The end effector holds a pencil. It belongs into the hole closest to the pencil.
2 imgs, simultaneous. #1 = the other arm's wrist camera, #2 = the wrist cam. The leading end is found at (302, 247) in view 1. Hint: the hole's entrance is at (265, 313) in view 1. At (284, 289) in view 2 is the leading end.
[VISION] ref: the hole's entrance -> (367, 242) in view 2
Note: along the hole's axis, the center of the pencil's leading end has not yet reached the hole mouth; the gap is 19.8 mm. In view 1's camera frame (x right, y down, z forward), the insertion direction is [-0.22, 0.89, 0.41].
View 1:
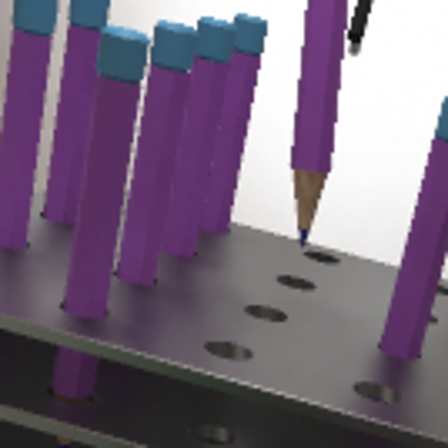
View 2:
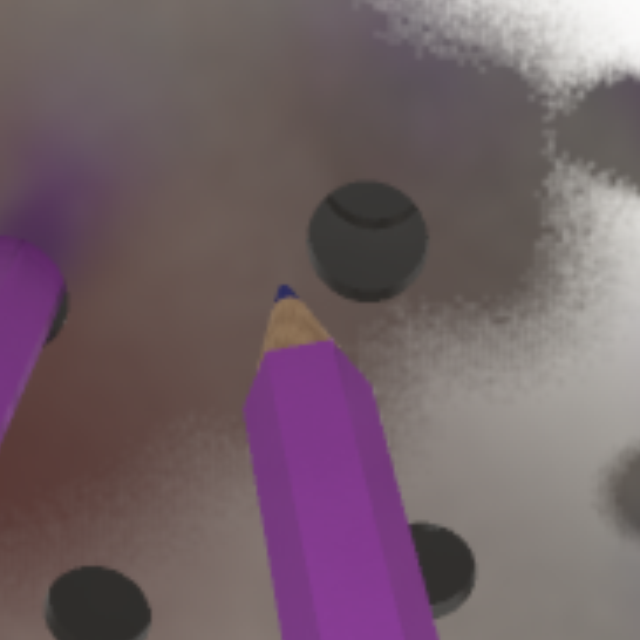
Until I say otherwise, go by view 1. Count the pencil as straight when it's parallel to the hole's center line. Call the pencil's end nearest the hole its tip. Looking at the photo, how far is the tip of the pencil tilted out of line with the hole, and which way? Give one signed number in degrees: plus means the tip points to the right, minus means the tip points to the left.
7°
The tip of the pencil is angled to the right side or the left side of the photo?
It is angled to the right side.
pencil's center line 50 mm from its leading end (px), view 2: (358, 633)
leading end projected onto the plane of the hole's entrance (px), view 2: (297, 214)
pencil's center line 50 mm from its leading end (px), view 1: (324, 31)
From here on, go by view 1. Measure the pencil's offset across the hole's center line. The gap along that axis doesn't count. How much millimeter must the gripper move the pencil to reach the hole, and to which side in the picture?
5 mm to the left
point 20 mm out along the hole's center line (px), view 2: (360, 320)
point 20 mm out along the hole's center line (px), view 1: (282, 237)
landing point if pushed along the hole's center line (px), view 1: (285, 323)
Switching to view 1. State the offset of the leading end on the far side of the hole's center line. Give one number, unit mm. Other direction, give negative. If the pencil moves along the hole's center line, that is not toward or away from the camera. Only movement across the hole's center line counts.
-5
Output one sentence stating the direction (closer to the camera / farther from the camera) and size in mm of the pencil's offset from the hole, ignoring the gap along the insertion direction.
The pencil is 5 mm closer to the camera.
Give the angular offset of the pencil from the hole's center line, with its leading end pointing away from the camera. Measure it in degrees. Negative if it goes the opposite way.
-9
